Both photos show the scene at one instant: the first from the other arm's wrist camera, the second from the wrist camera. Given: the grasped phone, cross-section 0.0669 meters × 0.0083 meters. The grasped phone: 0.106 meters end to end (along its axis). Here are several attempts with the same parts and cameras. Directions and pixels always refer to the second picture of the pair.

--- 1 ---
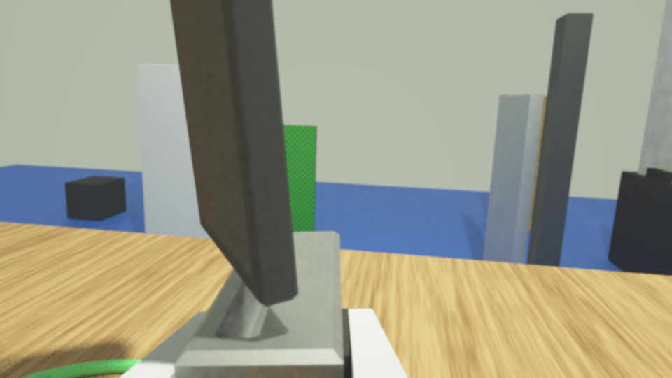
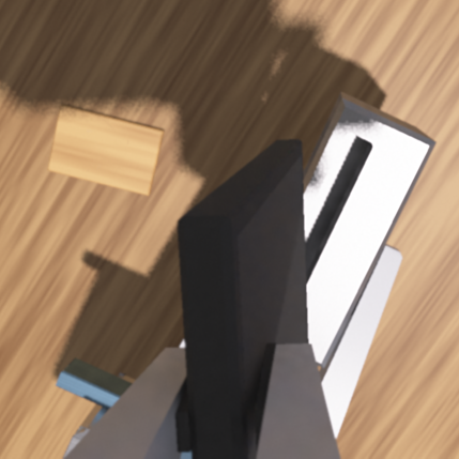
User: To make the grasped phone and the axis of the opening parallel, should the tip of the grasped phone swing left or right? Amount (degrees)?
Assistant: Left, 3°
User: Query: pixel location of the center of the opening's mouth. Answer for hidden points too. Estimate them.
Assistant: [315, 233]

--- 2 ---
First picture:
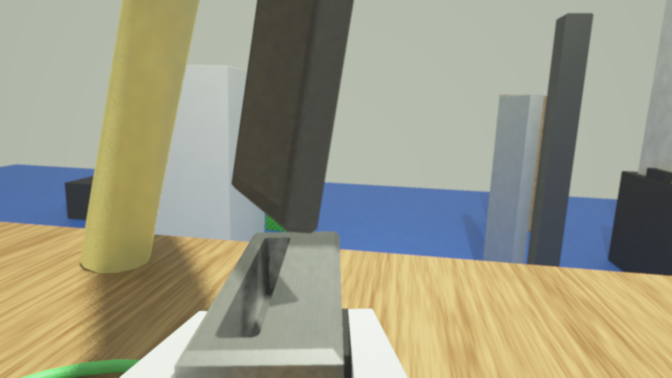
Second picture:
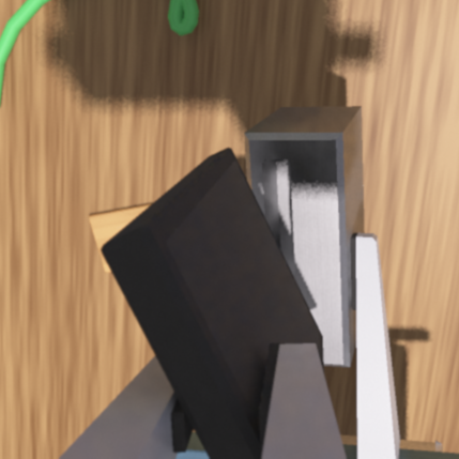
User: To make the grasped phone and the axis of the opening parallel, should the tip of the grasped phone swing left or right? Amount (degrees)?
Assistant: Right, 10°
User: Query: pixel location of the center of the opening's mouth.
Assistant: [281, 257]

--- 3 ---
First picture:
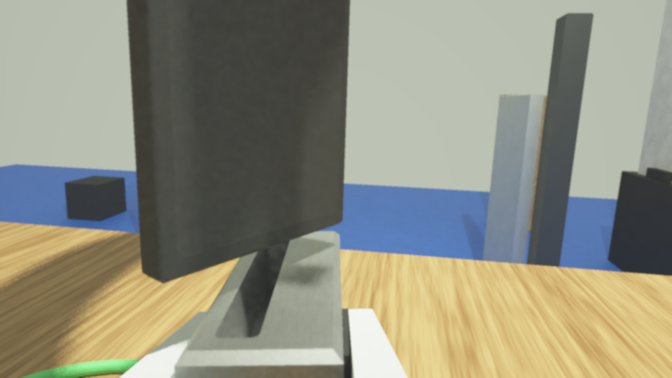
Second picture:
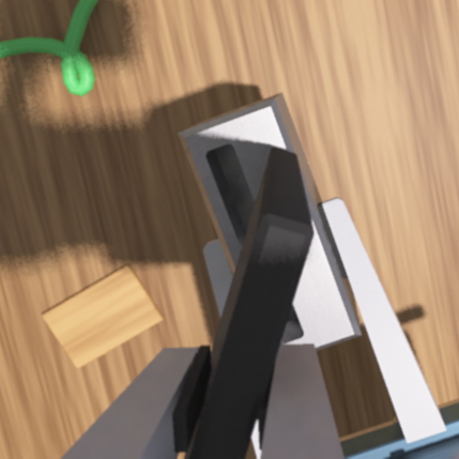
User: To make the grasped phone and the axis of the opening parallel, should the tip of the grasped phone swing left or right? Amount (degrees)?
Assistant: Right, 2°
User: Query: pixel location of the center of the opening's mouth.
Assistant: [255, 246]

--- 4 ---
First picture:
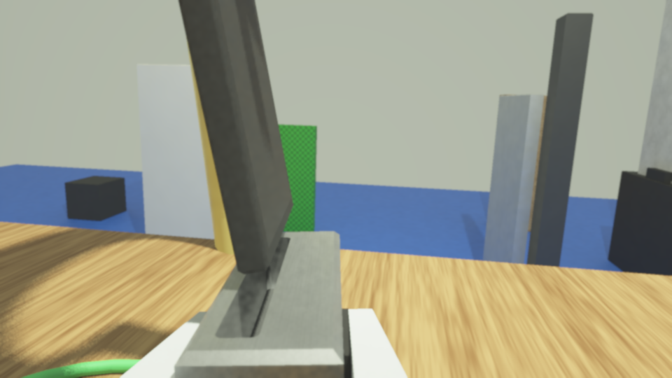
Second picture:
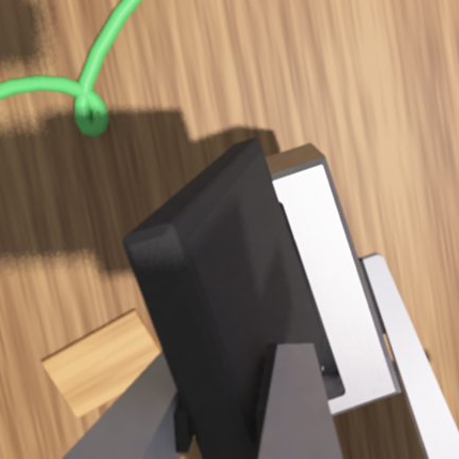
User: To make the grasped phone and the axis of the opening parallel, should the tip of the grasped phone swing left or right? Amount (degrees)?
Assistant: Left, 8°
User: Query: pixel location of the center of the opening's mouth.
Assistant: [301, 304]
